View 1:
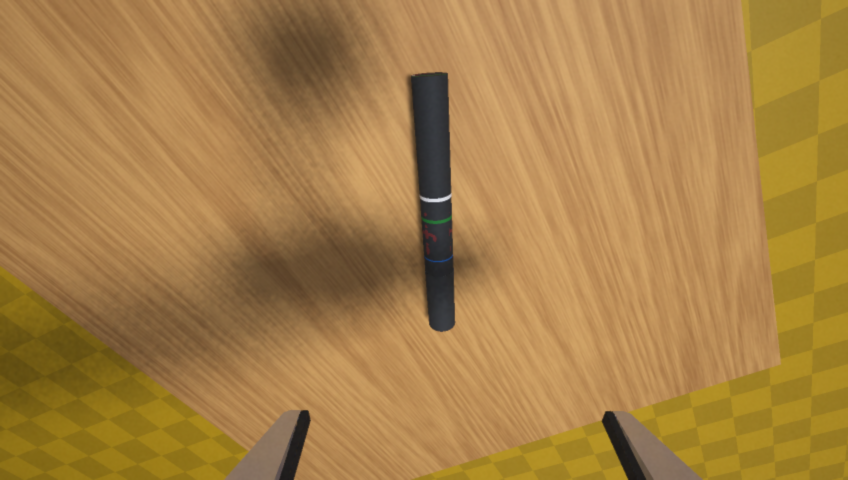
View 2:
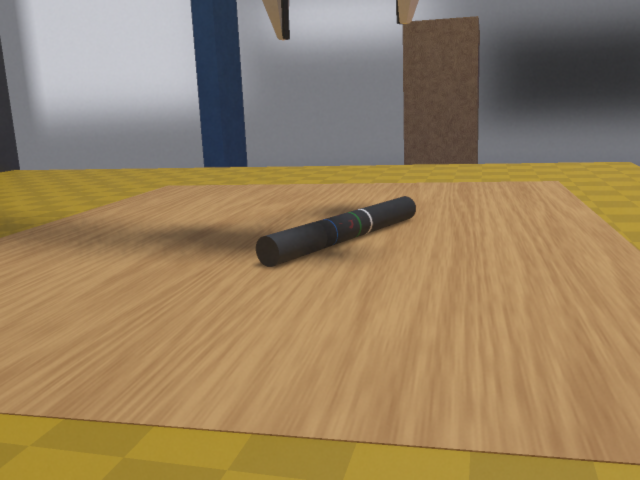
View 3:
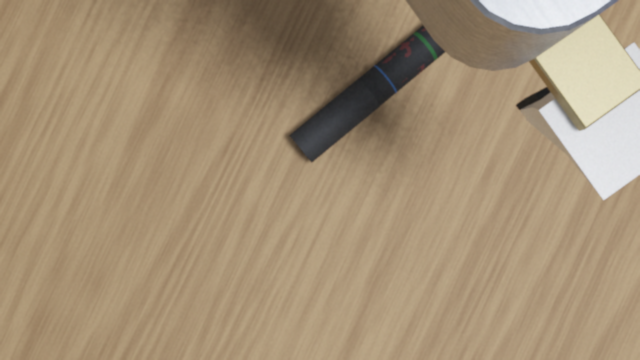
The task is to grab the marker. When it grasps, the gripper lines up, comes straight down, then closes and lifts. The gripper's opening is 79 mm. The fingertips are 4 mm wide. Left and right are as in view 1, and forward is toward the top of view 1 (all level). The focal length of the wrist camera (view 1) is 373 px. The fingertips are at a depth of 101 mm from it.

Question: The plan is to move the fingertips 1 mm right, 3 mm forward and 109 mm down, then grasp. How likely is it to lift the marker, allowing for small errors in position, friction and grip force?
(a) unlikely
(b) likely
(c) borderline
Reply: c

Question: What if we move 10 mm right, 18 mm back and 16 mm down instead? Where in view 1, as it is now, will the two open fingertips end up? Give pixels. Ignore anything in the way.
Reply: [361, 403] and [599, 404]

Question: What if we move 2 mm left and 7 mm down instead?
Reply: [308, 392] and [584, 393]

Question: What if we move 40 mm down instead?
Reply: [339, 314] and [556, 315]

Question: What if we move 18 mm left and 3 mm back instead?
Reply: [246, 423] and [535, 424]
